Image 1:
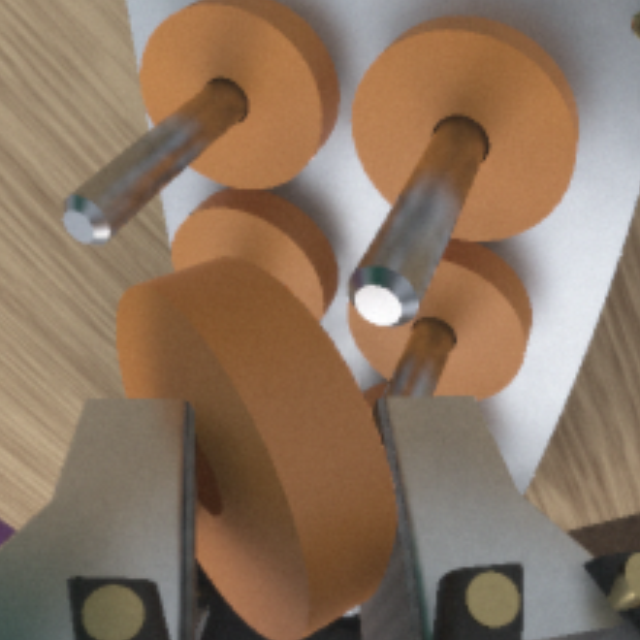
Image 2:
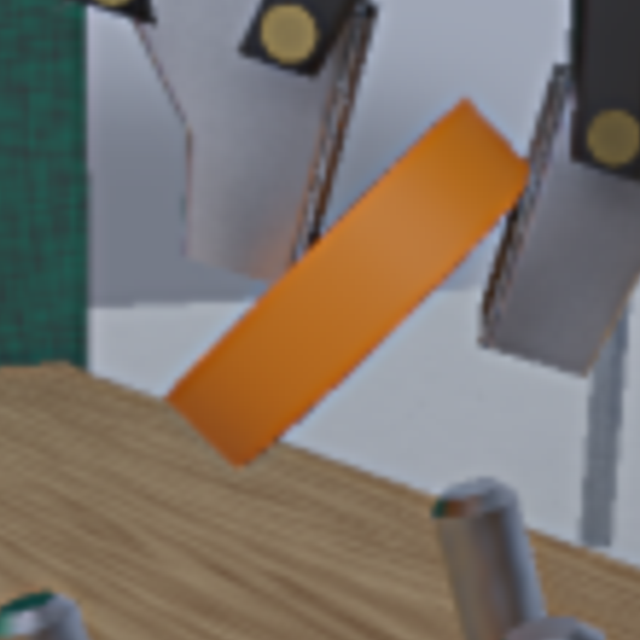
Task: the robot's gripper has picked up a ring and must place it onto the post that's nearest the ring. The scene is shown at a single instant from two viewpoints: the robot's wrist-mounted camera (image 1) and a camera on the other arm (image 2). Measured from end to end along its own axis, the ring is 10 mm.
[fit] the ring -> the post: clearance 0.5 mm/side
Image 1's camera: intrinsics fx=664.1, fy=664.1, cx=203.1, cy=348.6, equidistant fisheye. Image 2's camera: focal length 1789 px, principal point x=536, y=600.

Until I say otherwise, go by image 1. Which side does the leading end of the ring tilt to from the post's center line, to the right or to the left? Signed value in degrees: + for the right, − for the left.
31
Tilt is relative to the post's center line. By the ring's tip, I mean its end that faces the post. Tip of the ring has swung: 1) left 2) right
2
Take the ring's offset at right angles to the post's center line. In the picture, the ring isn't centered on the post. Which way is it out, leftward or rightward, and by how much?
Leftward, 2.6 mm
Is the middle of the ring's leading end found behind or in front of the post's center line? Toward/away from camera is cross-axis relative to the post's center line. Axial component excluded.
Behind
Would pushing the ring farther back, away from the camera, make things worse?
Yes
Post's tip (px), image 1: x=377, y=305
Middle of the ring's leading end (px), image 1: x=276, y=435
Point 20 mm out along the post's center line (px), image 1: x=309, y=430
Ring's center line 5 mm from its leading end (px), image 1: x=236, y=454
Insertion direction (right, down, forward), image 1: [0.50, -0.65, 0.57]
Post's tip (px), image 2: x=470, y=487
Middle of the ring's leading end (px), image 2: x=385, y=321
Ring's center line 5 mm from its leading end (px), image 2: x=347, y=282
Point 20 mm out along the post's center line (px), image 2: x=422, y=292
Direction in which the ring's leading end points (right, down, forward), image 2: [0.69, 0.69, 0.22]
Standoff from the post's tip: 19.0 mm
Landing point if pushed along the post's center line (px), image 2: x=433, y=509
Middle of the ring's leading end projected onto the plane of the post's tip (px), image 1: x=342, y=323
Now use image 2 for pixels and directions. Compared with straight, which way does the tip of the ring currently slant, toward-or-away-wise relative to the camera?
Toward the camera
